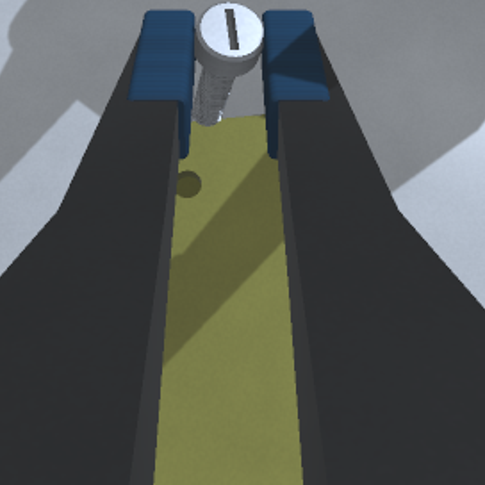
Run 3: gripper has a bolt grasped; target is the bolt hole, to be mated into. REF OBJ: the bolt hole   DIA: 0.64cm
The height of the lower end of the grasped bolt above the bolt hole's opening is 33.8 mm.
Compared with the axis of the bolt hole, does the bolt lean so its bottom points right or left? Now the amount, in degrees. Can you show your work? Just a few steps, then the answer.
Bottom at [206, 113]
20 mm back along its center line: [222, 59]
If it were straight, that would be at [204, 69]
The difference has a component of 19.8 px right
At about 5.91 px/mm, that's 19.8 / 5.91 = 3.4 mm
Its upper end leans asin(3.4 / 20) = 10° that way, so its bottom points left
Answer: left, 10°
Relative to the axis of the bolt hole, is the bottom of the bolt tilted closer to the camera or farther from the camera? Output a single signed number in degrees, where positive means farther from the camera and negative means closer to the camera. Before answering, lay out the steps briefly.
Bottom at [206, 113]
20 mm back along its center line: [222, 59]
If it were straight, that would be at [204, 69]
The difference has a component of 8.8 px farther from the camera
At about 5.37 px/mm, that's 8.8 / 5.37 = 1.6 mm
Its upper end leans asin(1.6 / 20) = 5° that way, so its bottom points closer to the camera
Answer: -5
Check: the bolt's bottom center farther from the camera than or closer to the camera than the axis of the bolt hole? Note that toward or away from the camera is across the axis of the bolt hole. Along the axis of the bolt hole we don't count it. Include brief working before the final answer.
Bottom at [206, 113], bolt hole at [187, 184]
Gap along the axis ≈ 33.8 mm
Pushed straight in, it lands at [210, 168]
Its miss has a component of 13.1 px farther from the camera
Scale that way ≈ 4.32 px/mm
Offset = 13.1 / 4.32 = 3.0 mm
Answer: farther
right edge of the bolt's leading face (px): [221, 112]
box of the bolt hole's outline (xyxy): [172, 170, 201, 198]
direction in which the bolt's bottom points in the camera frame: [-0.16, 0.50, 0.85]
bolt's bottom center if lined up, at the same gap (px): [179, 130]
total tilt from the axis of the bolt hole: 11°
